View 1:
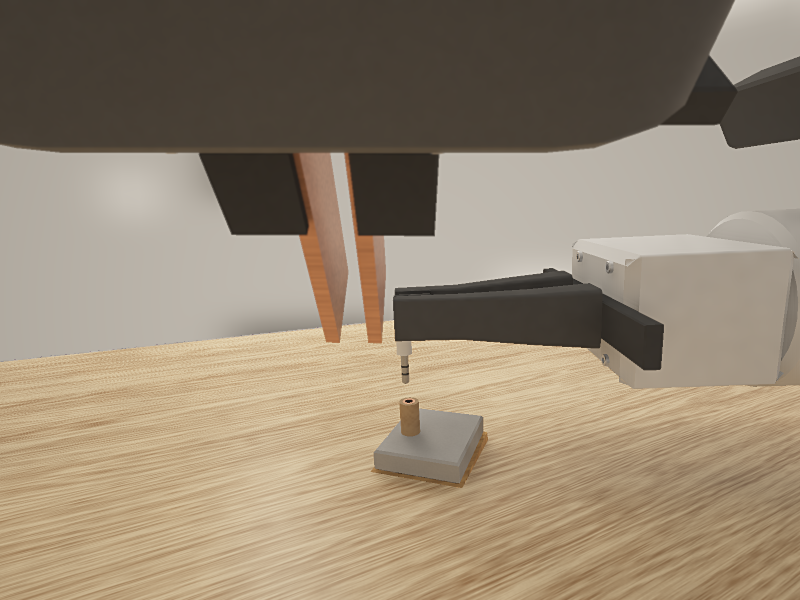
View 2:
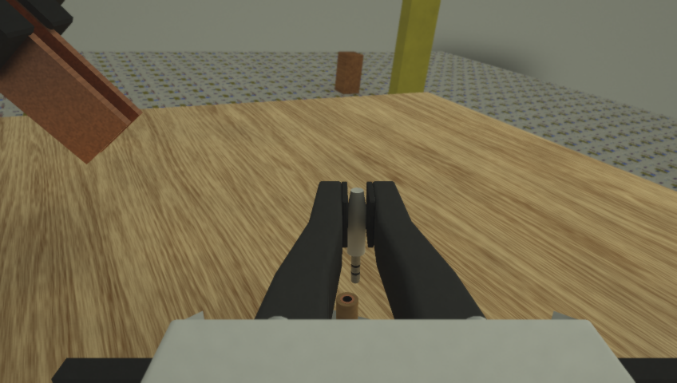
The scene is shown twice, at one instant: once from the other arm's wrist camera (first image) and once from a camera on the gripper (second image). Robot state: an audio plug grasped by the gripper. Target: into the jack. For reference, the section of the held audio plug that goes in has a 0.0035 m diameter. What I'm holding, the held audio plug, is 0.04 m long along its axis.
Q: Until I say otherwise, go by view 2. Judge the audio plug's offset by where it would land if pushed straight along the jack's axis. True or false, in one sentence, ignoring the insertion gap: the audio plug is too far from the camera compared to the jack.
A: True, it is too far from the camera.

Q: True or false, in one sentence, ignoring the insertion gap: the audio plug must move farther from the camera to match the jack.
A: False, it must not move farther from the camera.

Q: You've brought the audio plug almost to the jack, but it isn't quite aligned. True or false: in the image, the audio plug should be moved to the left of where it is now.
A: True

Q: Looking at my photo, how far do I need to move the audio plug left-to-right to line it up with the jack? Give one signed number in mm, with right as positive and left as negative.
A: -3 mm
